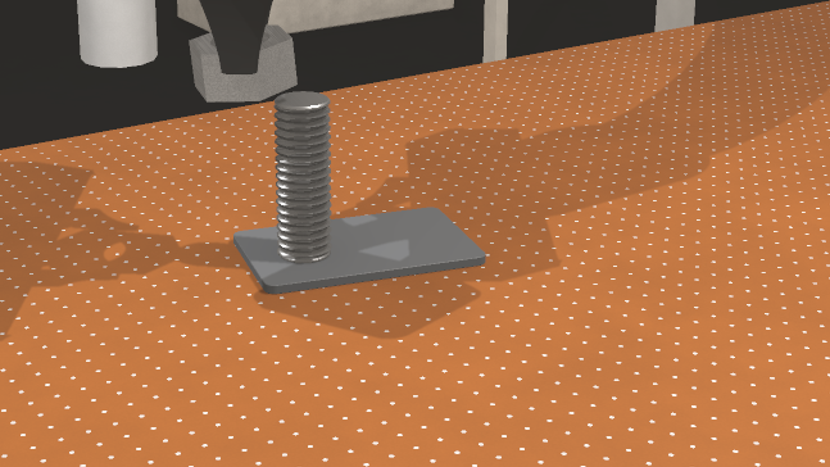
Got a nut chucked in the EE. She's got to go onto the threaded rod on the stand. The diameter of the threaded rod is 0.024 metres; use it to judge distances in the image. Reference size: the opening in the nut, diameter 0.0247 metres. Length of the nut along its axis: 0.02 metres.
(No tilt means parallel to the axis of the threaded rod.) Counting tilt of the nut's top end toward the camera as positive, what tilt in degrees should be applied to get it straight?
-2°
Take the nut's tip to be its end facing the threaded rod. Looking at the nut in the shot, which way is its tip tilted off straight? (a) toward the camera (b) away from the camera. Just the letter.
b
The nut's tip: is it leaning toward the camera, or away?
away
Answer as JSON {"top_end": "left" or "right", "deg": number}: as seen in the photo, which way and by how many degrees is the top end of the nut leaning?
{"top_end": "left", "deg": 5}
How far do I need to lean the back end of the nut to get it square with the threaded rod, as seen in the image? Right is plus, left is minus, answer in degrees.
5°
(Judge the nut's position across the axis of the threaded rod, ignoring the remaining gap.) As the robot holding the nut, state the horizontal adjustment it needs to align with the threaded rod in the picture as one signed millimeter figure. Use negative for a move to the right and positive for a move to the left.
-23.2 mm
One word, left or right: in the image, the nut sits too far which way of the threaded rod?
left
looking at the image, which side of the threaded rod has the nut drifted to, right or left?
left
